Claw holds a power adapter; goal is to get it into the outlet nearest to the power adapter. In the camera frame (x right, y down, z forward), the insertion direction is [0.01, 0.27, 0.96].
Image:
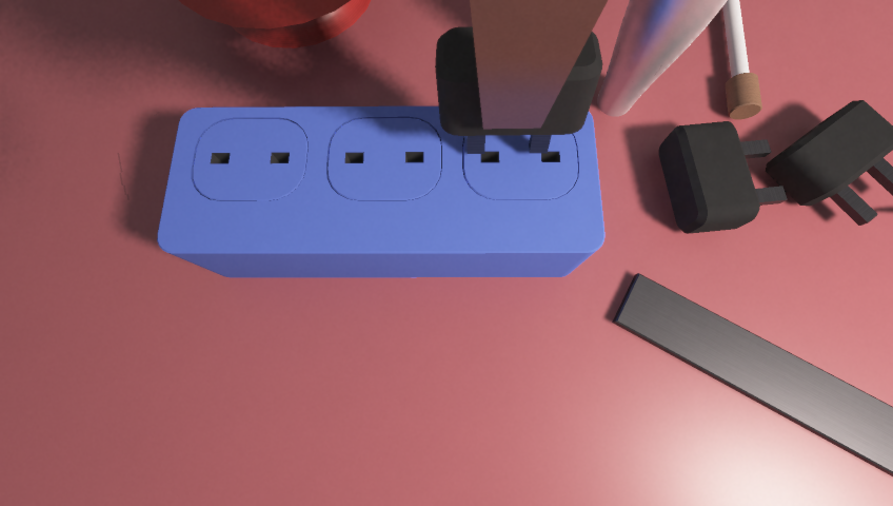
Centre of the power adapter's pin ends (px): (506, 150)
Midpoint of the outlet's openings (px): (520, 156)
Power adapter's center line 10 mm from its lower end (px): (508, 130)
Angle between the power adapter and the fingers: 0.0°
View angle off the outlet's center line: 29.3°
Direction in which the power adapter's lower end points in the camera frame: [0.05, 0.45, 0.89]
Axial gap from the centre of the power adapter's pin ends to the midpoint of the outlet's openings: 2 mm
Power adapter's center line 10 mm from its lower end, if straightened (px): (510, 135)
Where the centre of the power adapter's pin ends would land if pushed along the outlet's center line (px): (505, 153)
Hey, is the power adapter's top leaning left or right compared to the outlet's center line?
Left
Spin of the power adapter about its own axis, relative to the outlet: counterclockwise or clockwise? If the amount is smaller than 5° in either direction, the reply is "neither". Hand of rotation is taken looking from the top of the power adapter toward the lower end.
neither
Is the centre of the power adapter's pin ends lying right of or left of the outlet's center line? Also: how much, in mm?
Left, 5 mm
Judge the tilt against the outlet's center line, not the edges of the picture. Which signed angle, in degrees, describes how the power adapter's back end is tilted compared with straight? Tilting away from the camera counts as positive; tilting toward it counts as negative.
+10.3°
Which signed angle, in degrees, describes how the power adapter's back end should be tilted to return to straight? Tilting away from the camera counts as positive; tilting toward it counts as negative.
-10.3°
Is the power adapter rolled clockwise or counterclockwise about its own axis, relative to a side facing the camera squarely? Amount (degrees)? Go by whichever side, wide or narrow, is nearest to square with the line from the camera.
Counterclockwise, 6.6°
